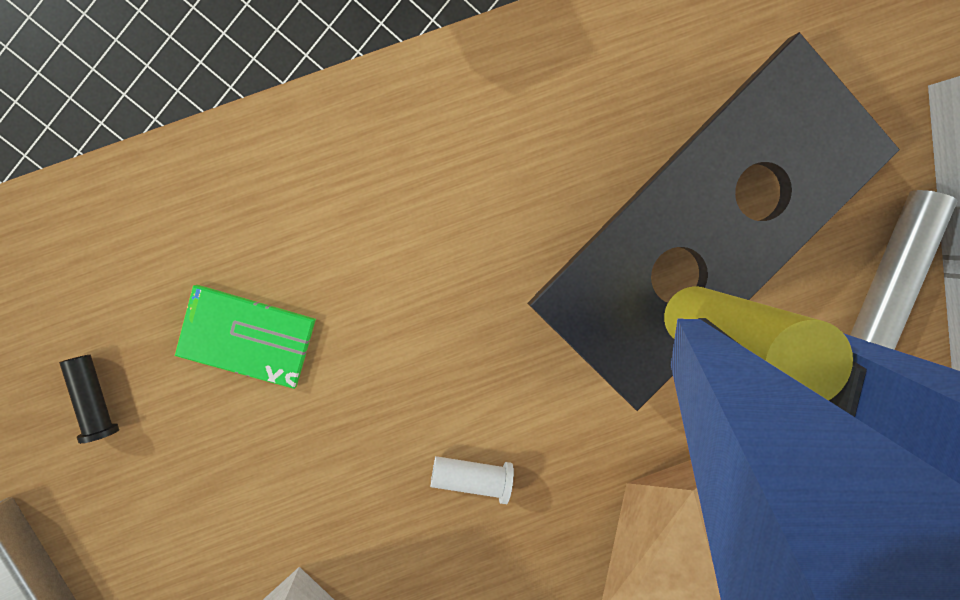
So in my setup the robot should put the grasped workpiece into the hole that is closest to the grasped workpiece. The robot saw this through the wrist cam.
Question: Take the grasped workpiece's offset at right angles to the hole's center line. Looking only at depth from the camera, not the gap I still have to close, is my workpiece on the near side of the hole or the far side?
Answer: It's on the far side.

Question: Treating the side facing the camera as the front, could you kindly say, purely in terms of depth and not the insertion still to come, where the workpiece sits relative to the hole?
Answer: Behind it

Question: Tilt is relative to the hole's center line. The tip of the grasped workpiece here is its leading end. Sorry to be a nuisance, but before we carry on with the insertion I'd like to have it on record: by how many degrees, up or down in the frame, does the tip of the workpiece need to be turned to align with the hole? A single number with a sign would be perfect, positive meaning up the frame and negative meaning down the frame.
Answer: -2°

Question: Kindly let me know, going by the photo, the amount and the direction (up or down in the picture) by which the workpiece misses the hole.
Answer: Down, 10.5 mm
